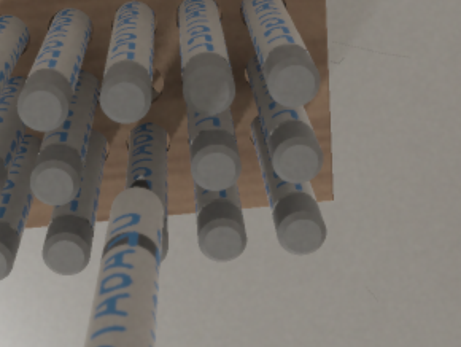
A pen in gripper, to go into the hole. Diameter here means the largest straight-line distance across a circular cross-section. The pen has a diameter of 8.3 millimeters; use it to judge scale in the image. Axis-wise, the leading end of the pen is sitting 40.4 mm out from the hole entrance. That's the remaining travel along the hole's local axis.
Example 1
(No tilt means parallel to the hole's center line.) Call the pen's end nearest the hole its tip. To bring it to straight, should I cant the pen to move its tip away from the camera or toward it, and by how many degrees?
Tip toward the camera, 3°

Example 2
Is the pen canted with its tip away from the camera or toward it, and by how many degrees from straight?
Tip away from the camera, 3°

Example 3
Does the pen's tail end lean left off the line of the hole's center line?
yes

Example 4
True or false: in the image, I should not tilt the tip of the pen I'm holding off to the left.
False

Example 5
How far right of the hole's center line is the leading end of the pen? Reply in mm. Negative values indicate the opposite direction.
1.2

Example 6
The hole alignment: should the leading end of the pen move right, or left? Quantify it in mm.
1.2 mm left

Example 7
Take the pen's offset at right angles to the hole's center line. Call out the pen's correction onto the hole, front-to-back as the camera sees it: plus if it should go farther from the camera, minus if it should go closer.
-3.6 mm

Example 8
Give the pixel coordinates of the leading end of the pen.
[141, 177]

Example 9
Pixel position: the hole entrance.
[141, 84]

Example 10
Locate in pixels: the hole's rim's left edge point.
[119, 83]

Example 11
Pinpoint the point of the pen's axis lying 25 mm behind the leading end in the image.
[133, 237]

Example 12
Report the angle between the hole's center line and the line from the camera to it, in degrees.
18

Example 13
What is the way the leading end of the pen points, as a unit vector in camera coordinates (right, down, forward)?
[0.05, -0.33, 0.94]

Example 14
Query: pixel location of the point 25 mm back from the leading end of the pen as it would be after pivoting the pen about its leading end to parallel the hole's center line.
[138, 245]

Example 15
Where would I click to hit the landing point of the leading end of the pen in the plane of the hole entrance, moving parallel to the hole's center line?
[145, 101]
